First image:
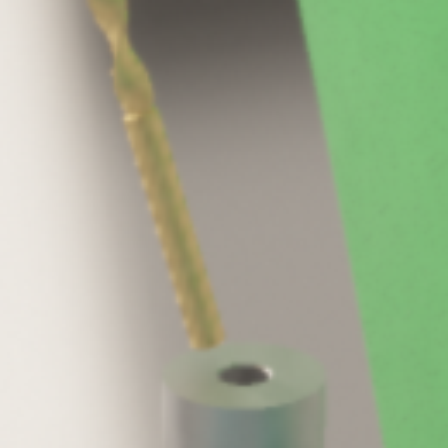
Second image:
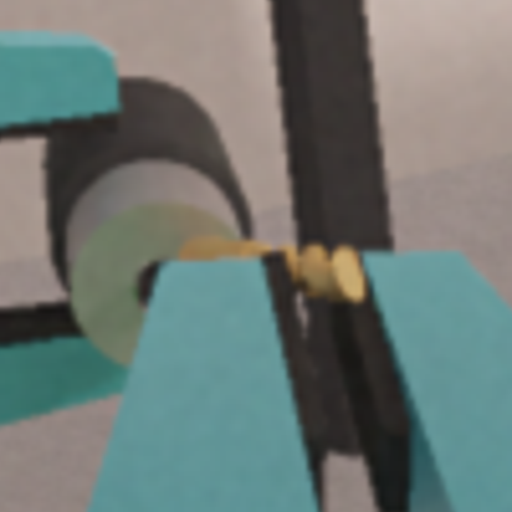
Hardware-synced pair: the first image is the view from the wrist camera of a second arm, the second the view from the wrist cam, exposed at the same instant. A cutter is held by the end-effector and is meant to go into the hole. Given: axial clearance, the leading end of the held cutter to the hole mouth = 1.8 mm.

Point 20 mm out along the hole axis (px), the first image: (243, 158)
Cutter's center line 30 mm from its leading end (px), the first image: (114, 26)
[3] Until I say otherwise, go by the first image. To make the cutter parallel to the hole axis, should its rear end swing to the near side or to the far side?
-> Near side
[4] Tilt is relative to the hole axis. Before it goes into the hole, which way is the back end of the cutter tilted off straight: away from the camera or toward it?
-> The back end is tilted 5° away from the camera.
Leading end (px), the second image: (199, 257)
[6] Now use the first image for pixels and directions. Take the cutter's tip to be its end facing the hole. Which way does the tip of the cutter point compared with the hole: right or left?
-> Right
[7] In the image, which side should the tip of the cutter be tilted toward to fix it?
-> Left
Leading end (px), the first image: (209, 344)
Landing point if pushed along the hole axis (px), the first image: (209, 362)
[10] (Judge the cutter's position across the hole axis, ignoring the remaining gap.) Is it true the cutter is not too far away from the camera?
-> No
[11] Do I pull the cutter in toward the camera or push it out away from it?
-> Pull it in toward the camera, 2.6 mm.
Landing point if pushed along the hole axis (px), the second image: (197, 251)
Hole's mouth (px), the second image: (163, 287)
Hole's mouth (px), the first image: (244, 374)
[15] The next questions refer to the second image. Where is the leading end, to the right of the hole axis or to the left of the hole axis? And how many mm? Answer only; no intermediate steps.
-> Right, 3.4 mm
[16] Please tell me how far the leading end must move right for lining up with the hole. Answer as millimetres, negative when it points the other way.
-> -3.4
